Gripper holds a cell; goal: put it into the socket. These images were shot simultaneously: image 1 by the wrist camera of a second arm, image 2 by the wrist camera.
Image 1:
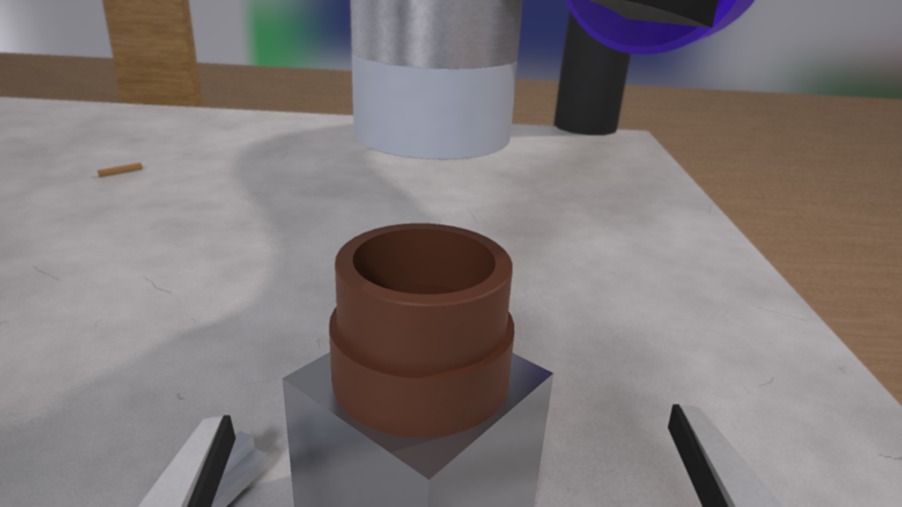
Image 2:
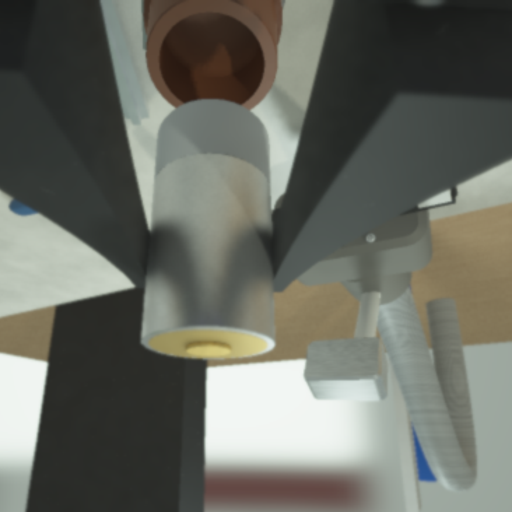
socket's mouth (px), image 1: (424, 258)
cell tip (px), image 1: (432, 136)
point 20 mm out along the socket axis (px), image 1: (427, 177)
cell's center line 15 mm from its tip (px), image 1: (434, 63)
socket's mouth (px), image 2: (212, 68)
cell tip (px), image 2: (213, 145)
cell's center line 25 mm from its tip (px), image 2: (211, 220)
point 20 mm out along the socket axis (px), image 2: (210, 119)
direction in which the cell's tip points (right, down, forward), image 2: [0.01, -0.96, 0.28]
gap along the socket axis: 29.6 mm
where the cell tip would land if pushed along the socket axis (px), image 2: (215, 69)
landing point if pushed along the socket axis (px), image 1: (428, 259)
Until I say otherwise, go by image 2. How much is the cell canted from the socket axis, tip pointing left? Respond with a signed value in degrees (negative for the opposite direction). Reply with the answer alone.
0
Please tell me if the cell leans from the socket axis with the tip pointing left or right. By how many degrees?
0 degrees
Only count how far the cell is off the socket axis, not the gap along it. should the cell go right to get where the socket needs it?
no
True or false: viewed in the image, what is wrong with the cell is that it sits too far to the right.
True
